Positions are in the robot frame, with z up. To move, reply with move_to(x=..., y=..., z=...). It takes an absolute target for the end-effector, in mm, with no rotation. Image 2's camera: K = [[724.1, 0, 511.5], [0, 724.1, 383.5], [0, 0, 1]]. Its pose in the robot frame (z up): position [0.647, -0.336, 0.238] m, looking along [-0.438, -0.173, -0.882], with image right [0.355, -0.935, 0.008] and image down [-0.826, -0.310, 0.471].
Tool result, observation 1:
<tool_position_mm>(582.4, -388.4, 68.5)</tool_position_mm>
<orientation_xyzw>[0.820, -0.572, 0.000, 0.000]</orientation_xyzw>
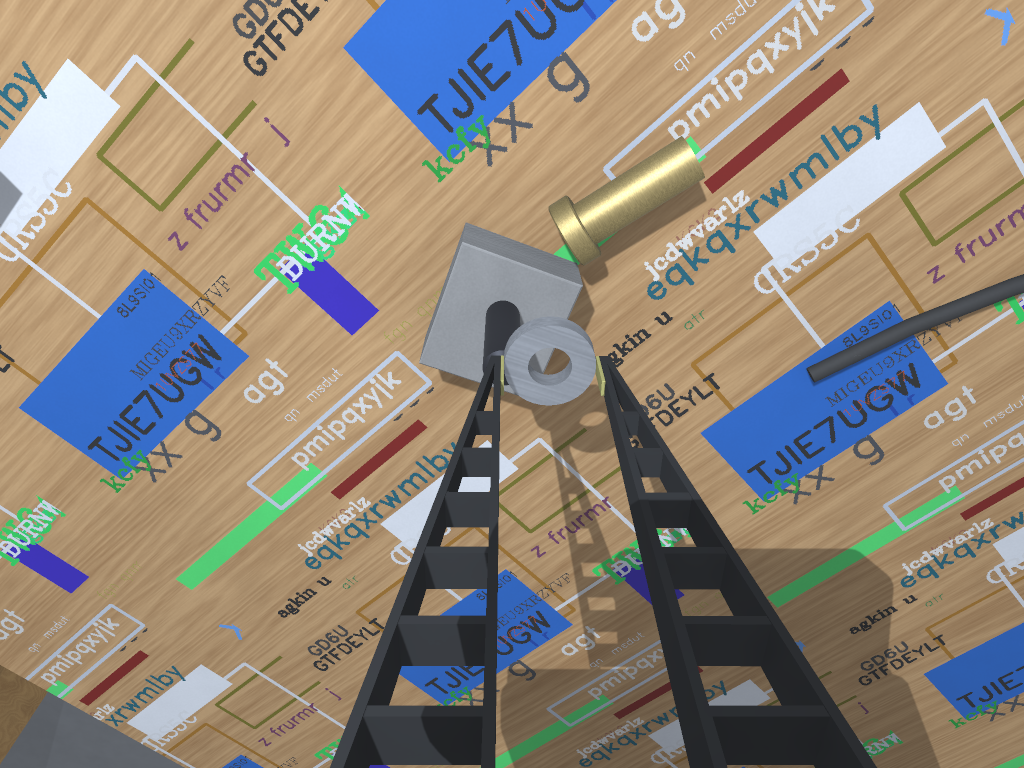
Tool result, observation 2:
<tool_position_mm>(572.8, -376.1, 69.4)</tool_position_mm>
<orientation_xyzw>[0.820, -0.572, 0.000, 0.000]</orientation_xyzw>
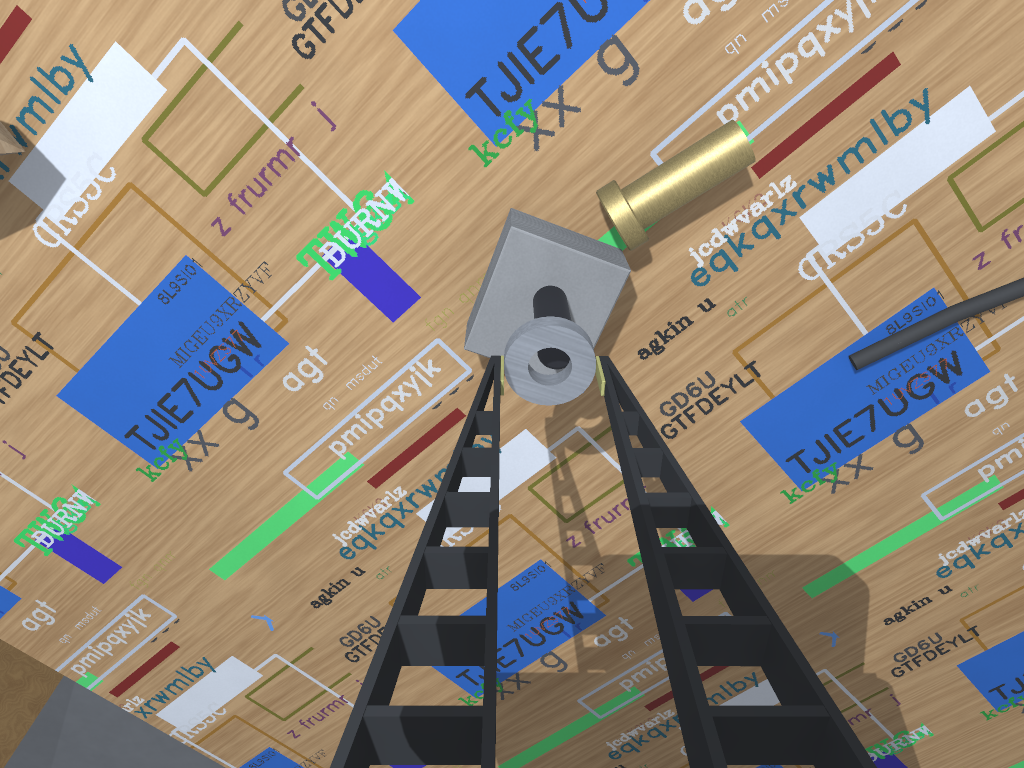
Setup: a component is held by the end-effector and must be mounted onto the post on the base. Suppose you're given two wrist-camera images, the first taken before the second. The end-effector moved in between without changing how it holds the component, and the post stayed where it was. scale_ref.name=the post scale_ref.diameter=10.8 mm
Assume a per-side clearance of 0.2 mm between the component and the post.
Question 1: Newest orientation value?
[0.820, -0.572, 0.000, 0.000]
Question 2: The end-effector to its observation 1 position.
move_to(x=582.4, y=-388.4, z=68.5)
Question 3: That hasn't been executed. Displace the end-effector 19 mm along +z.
move_to(x=572.8, y=-376.1, z=88.4)
